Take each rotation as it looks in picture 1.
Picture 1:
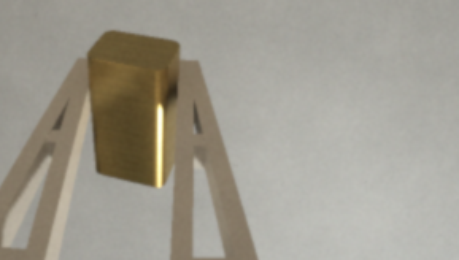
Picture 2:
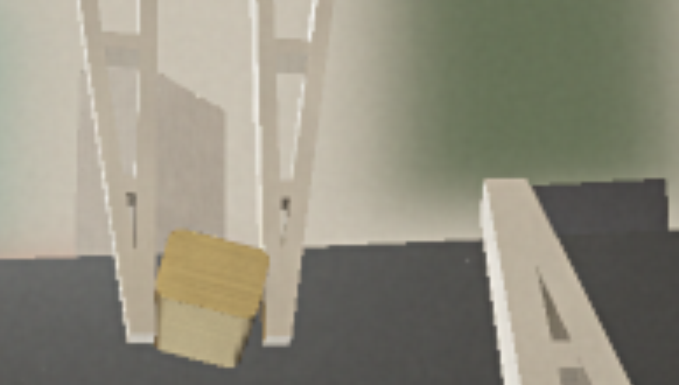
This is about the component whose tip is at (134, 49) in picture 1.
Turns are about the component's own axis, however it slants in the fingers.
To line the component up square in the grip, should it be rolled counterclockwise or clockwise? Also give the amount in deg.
Counterclockwise, 15°
